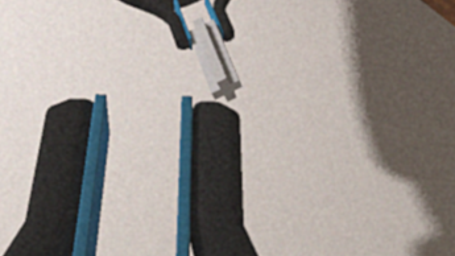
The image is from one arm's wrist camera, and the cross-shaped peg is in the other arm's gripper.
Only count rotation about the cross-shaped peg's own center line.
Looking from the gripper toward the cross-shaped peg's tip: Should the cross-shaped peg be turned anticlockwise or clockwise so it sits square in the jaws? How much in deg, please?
anticlockwise, 20 degrees
